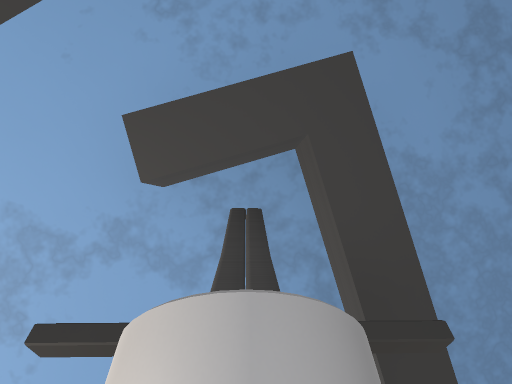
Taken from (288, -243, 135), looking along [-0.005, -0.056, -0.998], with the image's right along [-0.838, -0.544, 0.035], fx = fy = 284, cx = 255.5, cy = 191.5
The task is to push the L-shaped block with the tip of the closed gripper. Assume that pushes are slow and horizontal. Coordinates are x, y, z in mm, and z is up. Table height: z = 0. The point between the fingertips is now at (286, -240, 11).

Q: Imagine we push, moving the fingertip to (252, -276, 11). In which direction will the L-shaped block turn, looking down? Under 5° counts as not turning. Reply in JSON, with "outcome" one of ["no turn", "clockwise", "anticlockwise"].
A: {"outcome": "no turn"}
